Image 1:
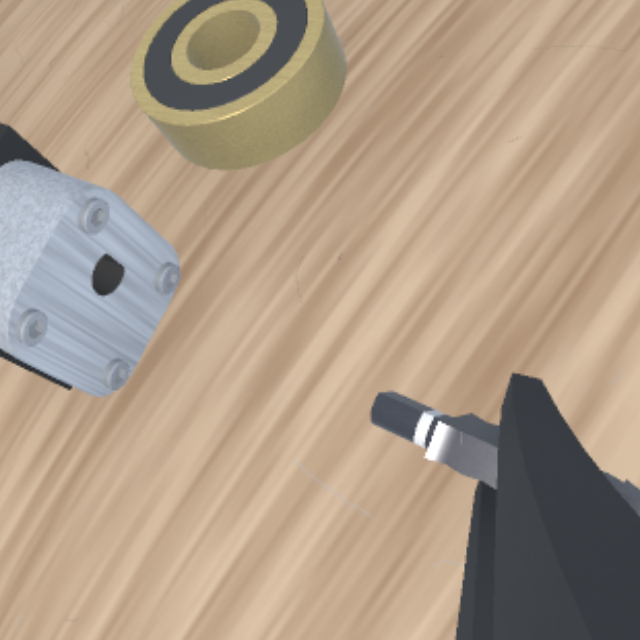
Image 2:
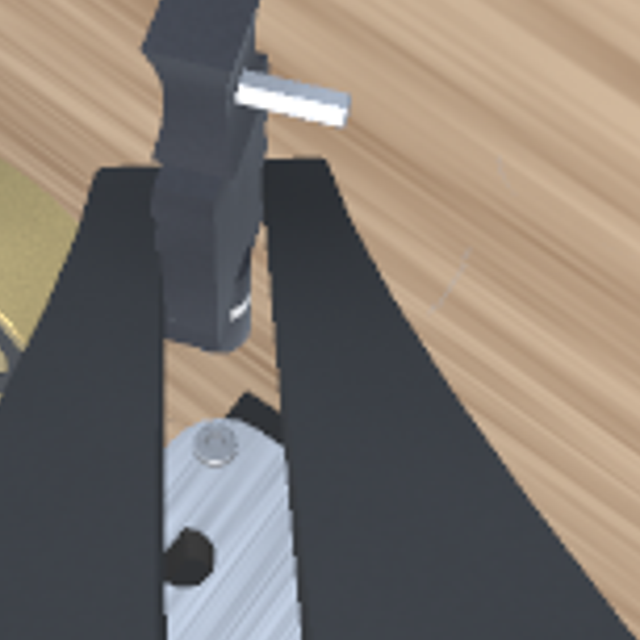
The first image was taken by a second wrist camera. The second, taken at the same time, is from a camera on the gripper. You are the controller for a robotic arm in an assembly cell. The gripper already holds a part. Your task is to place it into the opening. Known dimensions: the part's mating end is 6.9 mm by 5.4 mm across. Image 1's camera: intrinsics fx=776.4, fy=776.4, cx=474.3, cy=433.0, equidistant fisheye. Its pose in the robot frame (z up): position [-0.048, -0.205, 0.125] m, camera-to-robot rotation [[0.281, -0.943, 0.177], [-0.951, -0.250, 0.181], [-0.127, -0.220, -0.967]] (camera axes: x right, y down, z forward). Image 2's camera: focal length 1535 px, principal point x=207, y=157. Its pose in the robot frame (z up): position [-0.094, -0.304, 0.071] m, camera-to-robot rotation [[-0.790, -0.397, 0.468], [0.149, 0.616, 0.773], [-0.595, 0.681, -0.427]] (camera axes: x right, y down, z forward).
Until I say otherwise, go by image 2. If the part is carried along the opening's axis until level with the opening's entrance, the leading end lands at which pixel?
x=224, y=504
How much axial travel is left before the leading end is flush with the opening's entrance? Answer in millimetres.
52.5 mm
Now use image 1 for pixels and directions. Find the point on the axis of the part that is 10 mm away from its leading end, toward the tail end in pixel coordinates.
x=438, y=428
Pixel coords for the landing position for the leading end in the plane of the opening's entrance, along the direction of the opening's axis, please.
x=134, y=292
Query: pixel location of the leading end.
x=381, y=403
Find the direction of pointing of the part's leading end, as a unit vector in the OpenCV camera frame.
[-0.89, -0.40, 0.21]
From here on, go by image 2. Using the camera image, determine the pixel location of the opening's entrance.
x=184, y=557
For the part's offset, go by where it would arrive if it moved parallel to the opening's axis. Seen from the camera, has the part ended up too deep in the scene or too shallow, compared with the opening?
Too deep
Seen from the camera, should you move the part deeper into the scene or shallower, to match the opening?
Shallower
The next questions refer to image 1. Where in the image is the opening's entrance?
x=108, y=273
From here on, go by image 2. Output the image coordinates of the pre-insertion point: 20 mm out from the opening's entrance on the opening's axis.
x=179, y=503
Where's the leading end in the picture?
x=218, y=325
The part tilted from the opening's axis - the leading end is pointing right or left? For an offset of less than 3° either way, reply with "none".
none
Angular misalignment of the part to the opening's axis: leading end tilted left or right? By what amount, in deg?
0.0°
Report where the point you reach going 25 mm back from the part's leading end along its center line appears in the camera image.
x=214, y=201
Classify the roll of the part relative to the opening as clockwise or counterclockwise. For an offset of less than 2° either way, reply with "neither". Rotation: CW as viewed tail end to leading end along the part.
counterclockwise
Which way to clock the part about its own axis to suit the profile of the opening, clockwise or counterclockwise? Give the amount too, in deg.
19.6° clockwise
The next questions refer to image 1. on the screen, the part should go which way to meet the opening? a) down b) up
b
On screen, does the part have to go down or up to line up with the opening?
Up
